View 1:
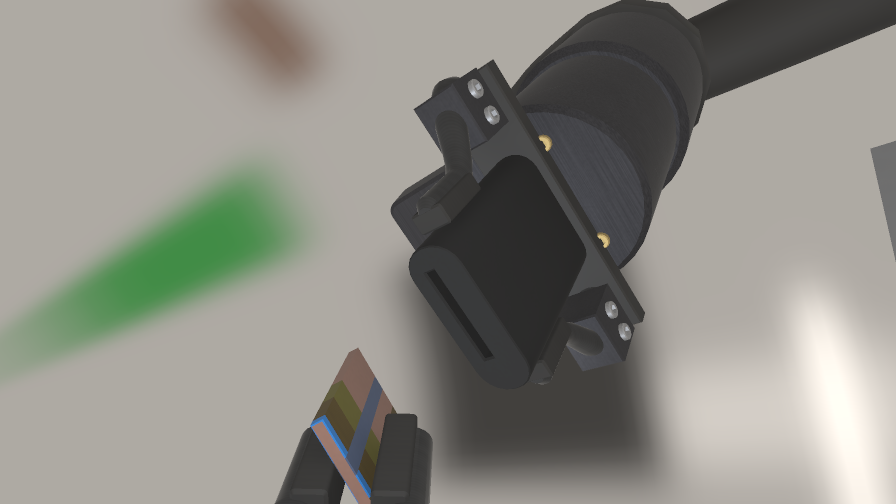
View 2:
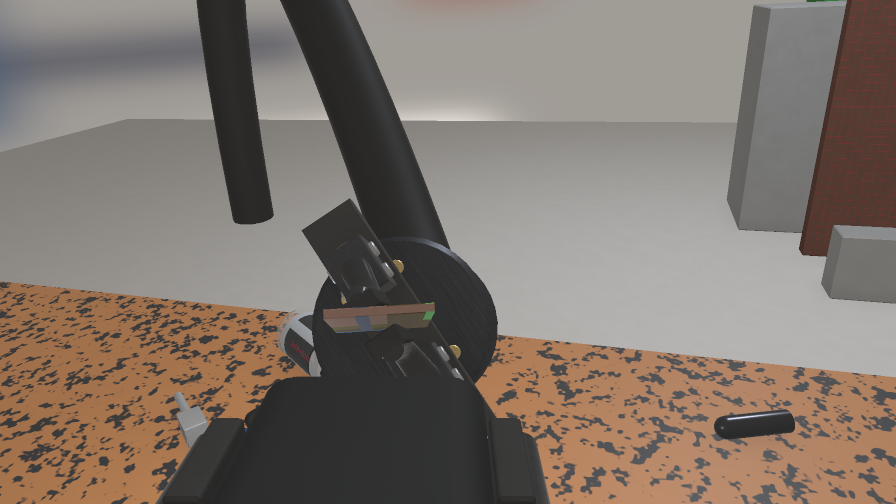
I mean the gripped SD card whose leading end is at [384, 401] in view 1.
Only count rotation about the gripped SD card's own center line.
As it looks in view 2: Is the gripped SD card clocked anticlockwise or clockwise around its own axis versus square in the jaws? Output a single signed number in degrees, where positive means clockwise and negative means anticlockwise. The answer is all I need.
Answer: 30
